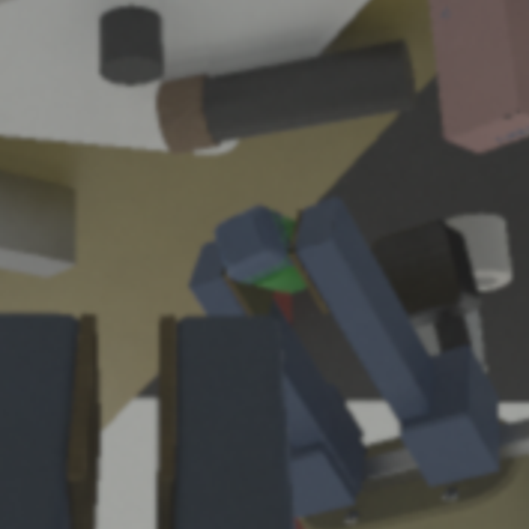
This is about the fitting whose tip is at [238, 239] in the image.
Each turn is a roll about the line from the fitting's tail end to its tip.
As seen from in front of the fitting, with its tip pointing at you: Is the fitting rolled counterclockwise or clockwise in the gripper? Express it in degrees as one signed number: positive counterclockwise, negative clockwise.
6
